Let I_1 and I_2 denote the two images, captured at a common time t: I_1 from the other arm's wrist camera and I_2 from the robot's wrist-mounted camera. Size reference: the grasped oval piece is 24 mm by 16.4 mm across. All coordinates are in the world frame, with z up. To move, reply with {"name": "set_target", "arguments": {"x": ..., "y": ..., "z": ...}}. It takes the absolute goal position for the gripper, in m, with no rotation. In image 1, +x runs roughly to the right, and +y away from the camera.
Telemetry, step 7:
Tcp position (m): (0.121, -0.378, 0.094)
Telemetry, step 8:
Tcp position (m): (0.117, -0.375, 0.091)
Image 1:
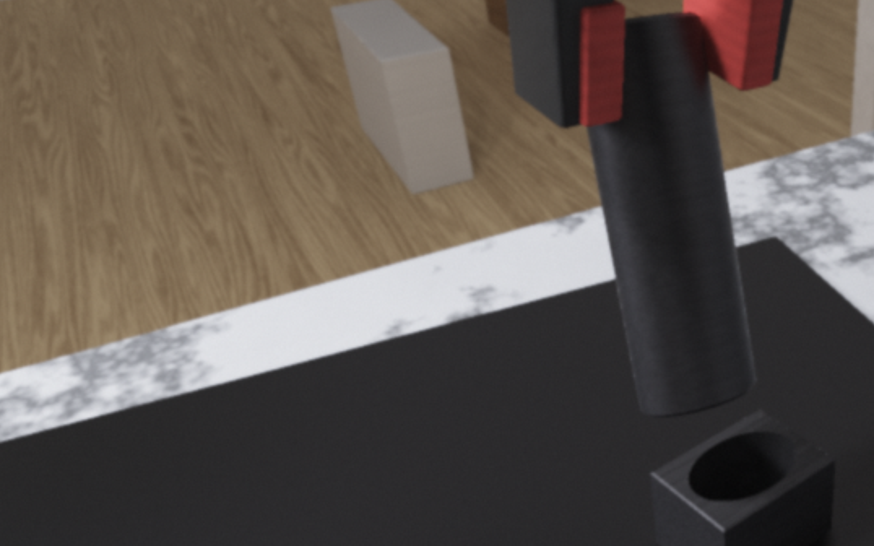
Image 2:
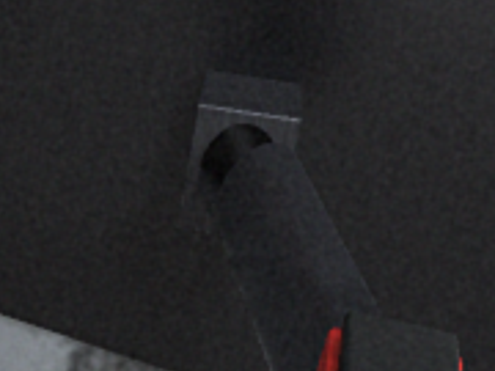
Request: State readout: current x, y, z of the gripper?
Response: (0.117, -0.375, 0.091)
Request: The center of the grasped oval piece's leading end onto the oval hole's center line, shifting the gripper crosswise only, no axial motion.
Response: {"name": "set_target", "arguments": {"x": 0.125, "y": -0.373, "z": 0.091}}
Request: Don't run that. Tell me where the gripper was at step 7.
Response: (0.121, -0.378, 0.094)
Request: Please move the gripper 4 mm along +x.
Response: {"name": "set_target", "arguments": {"x": 0.121, "y": -0.375, "z": 0.091}}
